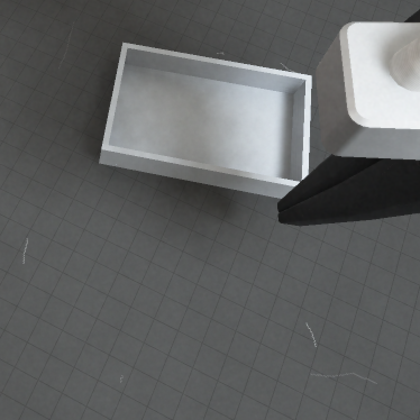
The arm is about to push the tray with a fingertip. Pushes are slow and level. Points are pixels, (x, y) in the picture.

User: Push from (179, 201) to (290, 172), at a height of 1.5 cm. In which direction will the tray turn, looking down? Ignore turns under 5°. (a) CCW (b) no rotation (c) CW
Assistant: a
